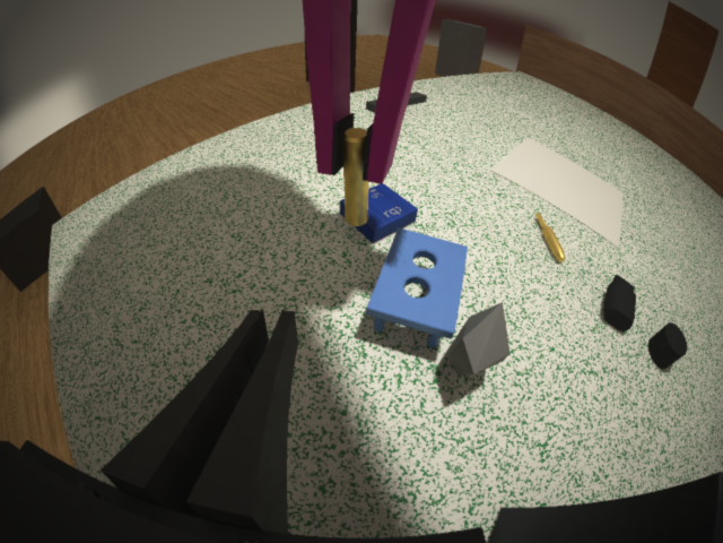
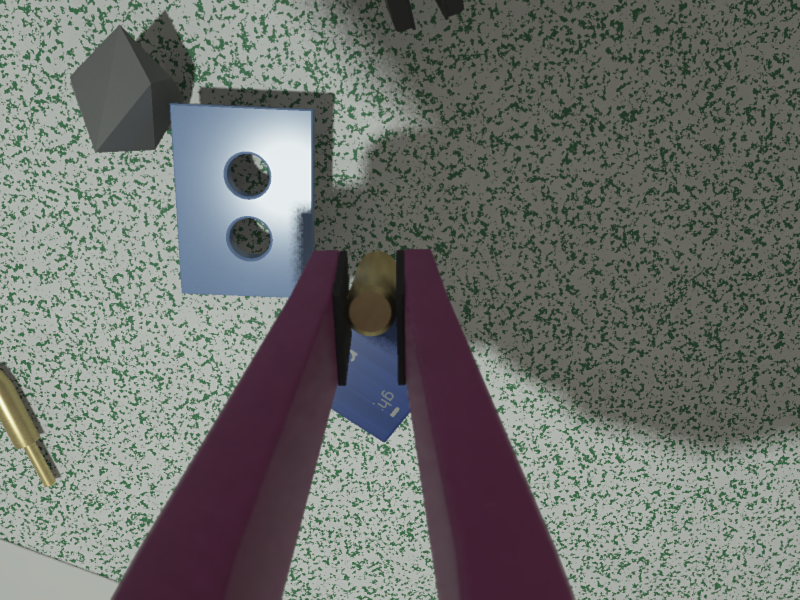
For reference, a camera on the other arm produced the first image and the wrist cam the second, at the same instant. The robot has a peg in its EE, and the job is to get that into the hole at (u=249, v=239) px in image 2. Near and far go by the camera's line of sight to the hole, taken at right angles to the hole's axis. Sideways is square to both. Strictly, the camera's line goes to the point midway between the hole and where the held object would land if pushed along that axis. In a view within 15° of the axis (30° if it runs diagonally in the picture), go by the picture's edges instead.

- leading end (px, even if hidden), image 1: (356, 219)
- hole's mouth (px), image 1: (424, 258)
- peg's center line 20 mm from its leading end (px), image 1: (356, 188)
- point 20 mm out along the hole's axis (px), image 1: (433, 228)
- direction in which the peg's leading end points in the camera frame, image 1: [-0.01, 0.56, 0.83]
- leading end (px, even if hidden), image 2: (377, 269)
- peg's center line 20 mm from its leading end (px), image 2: (375, 284)
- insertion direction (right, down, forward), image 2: [0.00, -0.32, 0.95]
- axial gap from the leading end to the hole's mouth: 8.8 mm
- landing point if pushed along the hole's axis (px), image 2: (378, 261)
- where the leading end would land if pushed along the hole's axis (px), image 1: (356, 232)

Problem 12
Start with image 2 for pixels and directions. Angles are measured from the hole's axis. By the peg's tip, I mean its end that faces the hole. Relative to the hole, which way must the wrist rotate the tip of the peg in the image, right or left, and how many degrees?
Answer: Left, 3 degrees

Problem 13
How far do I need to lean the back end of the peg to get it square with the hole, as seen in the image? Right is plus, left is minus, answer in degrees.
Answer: 3°

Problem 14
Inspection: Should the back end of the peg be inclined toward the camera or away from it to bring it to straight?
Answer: The back end should be inclined 5° away from the camera.

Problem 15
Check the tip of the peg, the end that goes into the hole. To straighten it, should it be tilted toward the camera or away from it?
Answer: Toward the camera

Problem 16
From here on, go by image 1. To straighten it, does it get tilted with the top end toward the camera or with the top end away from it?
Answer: Top away
